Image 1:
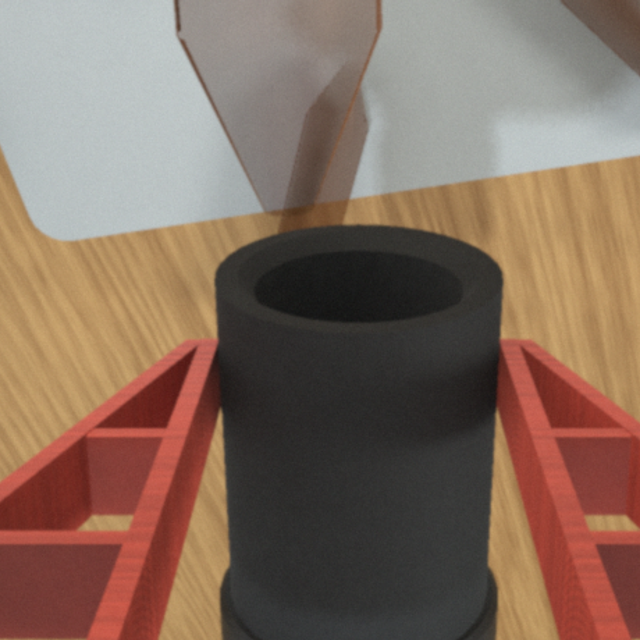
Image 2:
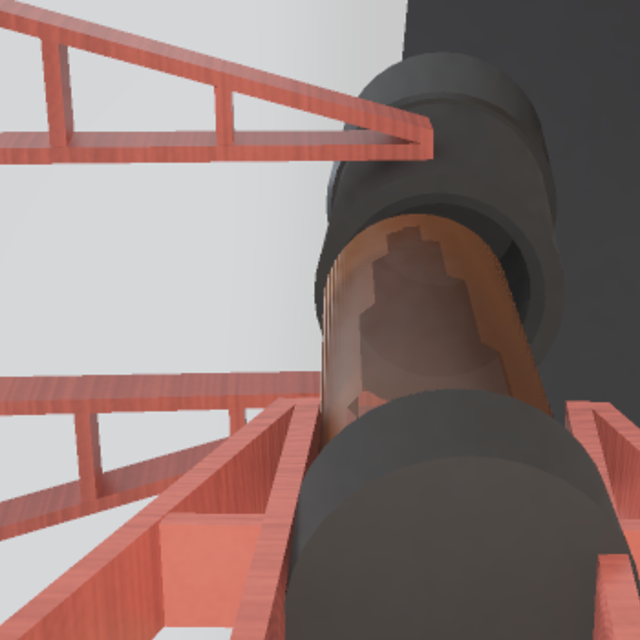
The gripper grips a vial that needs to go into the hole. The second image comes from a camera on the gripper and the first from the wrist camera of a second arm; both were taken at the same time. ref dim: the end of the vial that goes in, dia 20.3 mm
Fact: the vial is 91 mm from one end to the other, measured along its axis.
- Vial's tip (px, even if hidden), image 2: (410, 260)
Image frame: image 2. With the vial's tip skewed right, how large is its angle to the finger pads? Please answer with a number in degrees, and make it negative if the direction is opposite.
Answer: -4
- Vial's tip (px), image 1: (288, 209)
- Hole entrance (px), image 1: (358, 273)
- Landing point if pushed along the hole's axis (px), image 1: (290, 285)
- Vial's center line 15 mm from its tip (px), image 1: (281, 63)
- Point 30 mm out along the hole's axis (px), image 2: (437, 383)
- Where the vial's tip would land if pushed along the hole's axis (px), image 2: (411, 239)
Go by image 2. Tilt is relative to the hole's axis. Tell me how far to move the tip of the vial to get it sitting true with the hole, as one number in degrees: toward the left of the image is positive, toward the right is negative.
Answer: -4°
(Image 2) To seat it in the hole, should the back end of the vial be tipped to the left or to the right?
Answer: left
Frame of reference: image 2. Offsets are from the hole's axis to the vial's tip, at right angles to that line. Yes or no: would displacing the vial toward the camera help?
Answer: No
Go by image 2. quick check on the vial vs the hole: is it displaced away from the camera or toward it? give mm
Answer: toward the camera, 7.2 mm
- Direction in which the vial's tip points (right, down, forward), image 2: [-0.07, -0.38, 0.92]
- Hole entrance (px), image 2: (439, 296)
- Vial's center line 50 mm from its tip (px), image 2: (432, 408)
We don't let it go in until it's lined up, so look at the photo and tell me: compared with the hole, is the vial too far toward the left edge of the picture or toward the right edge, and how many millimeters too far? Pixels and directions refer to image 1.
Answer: Toward the left edge, 7.4 mm
